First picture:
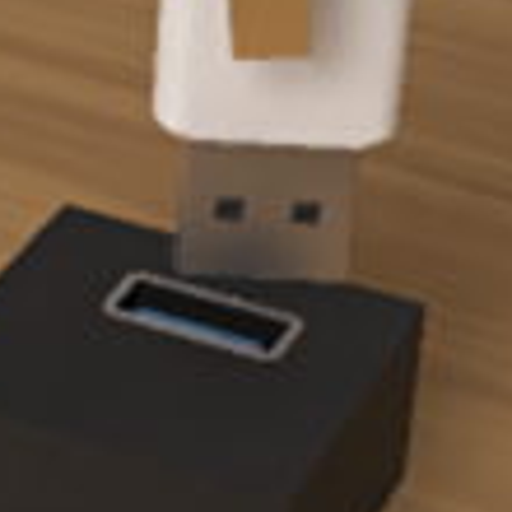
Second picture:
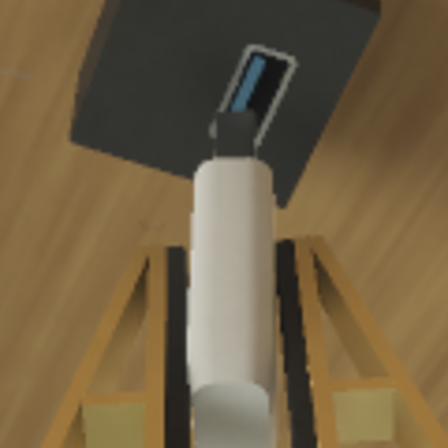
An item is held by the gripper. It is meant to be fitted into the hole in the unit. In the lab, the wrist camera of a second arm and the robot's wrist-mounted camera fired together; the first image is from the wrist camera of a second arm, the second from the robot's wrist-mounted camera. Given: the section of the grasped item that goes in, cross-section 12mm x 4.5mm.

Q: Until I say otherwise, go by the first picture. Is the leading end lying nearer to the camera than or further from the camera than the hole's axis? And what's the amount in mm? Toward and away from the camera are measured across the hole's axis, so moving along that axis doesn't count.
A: Nearer, 1.7 mm
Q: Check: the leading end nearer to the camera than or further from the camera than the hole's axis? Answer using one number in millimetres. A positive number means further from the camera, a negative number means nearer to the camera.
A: -1.7
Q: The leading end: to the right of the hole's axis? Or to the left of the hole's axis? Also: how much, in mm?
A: Right, 3.8 mm
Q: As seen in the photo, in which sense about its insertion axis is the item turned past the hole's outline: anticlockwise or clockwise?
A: anticlockwise
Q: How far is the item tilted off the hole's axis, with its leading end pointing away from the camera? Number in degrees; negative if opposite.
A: 0
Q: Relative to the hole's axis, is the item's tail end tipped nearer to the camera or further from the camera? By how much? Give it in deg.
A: 0 degrees
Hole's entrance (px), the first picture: [202, 315]
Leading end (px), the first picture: [260, 263]
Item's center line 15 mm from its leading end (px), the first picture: [277, 77]
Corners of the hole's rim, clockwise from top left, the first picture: [137, 277], [294, 322], [269, 355], [110, 308]
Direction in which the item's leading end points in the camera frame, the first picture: [-0.01, 0.87, 0.49]
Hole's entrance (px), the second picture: [252, 97]
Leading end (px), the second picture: [237, 153]
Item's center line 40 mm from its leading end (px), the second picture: [233, 392]
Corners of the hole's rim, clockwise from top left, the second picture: [252, 48], [291, 61], [253, 145], [214, 132]
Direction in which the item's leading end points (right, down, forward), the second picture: [0.00, -0.66, 0.75]
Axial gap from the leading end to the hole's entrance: 5.9 mm
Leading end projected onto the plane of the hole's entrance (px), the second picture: [237, 124]
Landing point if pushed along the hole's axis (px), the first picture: [253, 333]
